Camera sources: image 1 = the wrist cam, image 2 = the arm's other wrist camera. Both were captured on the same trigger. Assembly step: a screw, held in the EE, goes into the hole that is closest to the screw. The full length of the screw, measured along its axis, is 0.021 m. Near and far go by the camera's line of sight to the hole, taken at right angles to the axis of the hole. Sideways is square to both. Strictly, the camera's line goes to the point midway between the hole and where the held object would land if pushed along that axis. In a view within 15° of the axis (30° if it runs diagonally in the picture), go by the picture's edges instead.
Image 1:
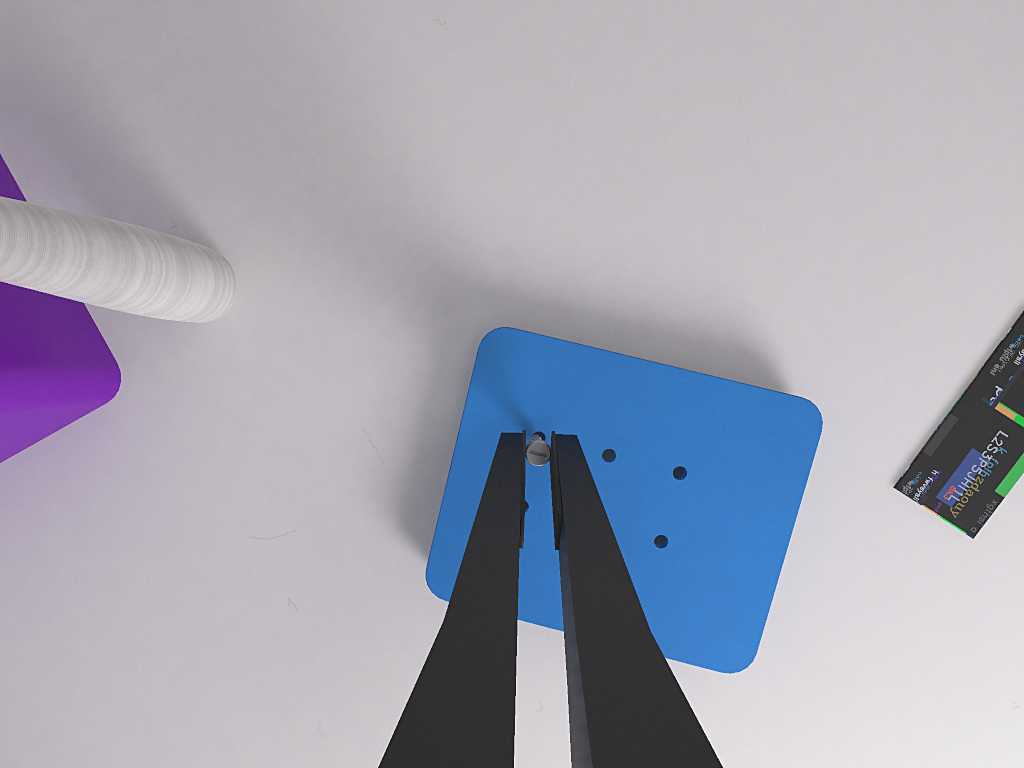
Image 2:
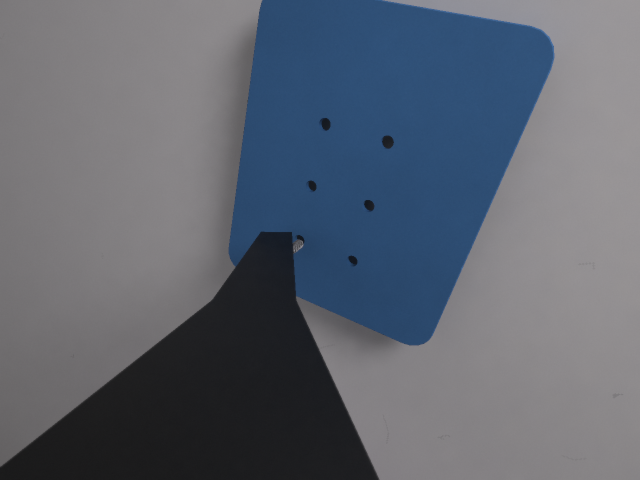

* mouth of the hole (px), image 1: (538, 438)
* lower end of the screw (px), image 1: (535, 440)
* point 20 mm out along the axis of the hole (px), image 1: (541, 450)
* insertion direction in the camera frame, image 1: [0.04, -0.06, 1.00]
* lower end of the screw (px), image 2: (299, 243)
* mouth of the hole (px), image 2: (299, 240)
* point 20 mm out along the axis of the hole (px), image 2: (276, 256)
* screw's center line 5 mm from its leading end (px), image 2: (294, 247)
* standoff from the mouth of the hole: 1.2 mm
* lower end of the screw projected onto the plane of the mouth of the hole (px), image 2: (300, 242)
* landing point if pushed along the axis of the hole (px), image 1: (535, 440)
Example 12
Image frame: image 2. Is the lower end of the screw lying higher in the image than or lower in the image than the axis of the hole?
lower
